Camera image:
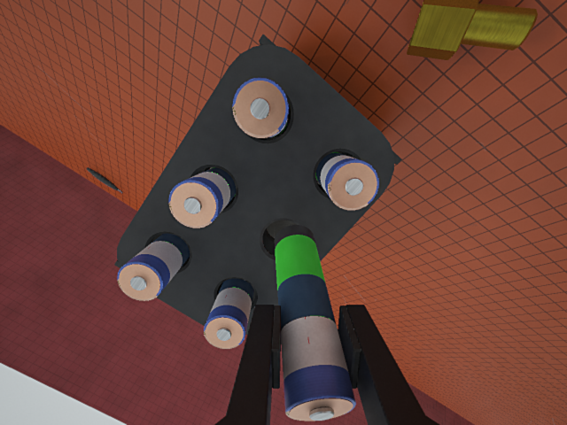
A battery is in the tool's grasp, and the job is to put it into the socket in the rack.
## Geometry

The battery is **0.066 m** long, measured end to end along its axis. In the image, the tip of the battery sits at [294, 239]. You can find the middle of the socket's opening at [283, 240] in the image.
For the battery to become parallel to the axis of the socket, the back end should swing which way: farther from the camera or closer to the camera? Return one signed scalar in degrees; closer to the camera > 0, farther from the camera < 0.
19

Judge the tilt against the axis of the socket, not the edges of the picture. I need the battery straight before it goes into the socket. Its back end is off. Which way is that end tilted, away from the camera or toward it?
Away from the camera.

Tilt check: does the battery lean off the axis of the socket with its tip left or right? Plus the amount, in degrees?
4 degrees left

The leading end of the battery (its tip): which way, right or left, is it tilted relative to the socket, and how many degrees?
Left, 4°

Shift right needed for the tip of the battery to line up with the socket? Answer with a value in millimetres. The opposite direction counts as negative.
-5

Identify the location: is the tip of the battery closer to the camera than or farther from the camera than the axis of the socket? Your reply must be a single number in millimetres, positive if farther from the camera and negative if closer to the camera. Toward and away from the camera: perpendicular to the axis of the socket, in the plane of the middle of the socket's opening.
-4

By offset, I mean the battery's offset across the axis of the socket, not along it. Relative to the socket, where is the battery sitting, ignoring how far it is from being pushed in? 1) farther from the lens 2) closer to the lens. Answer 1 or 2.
2

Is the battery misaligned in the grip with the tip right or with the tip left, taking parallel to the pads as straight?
Left

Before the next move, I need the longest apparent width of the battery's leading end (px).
39

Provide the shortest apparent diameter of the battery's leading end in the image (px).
29

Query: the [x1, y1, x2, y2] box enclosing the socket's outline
[262, 220, 304, 259]

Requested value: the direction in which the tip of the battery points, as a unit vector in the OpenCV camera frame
[-0.08, -0.60, 0.79]

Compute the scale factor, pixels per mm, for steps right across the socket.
2.0

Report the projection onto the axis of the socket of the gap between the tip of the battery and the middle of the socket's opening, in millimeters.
8

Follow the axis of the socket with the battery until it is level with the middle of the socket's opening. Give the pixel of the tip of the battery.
[293, 233]

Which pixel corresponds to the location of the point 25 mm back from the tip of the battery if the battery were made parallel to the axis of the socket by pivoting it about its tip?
[296, 266]
